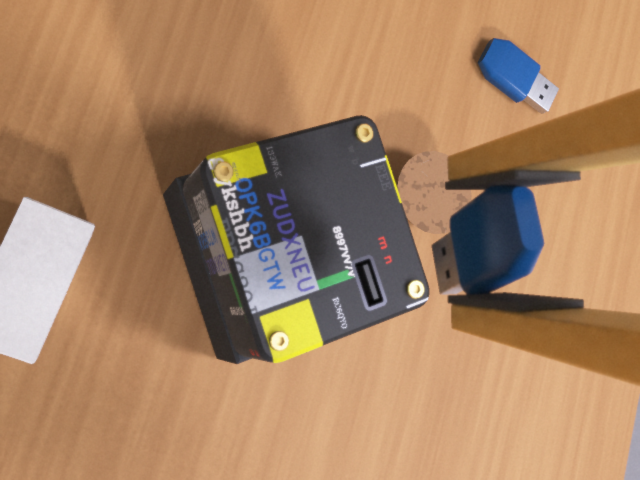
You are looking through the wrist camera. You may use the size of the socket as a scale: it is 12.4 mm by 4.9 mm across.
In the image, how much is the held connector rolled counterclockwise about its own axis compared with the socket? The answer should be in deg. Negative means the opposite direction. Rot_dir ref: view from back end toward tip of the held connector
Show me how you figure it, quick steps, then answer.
Across its tip, its midline runs from (439, 244) to (448, 294)
Matched to the socket, that would run from (433, 245) to (454, 293)
So it's rolled about 16° clockwise
=> -16
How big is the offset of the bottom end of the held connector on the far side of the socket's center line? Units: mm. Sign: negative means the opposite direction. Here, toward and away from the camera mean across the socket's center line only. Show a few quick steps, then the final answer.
Tip at (443, 269), socket at (369, 282)
Gap along the axis ≈ 30.6 mm
Pushed straight in, it lands at (386, 276)
Its miss has a component of 17.6 px to the far side
Scale that way ≈ 3.35 px/mm
Offset = 17.6 / 3.35 = 5.3 mm
=> +5.3
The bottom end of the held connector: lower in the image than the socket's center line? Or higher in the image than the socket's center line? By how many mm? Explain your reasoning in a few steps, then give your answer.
Tip at (443, 269), socket at (369, 282)
Gap along the axis ≈ 30.6 mm
Pushed straight in, it lands at (386, 276)
Its miss has a component of 4.0 px toward the top of the picture
Scale that way ≈ 3.7 px/mm
Offset = 4.0 / 3.7 = 1.1 mm
=> higher, 1.1 mm
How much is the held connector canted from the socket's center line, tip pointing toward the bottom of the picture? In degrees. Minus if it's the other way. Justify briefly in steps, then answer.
Tip at (443, 269)
30 mm back along its center line: (513, 227)
If it were straight, that would be at (524, 258)
The difference has a component of 32.6 px toward the top of the picture
At about 5.24 px/mm, that's 32.6 / 5.24 = 6.2 mm
Its back end leans asin(6.2 / 30) = 12° that way, so its tip points toward the bottom of the picture
=> +12
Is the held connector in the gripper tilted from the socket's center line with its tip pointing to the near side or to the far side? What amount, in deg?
far side, 2°
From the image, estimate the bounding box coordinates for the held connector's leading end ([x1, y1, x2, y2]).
[430, 244, 456, 295]
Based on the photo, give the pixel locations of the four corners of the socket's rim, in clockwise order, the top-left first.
(354, 263), (369, 258), (384, 301), (368, 307)
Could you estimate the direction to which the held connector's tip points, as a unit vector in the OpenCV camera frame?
[-0.28, 0.31, 0.91]
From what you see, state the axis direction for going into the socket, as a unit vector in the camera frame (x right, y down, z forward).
[-0.34, 0.11, 0.93]
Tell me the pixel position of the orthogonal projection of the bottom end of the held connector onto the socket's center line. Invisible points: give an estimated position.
(424, 276)
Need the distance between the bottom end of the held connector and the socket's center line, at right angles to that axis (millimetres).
5.4 mm
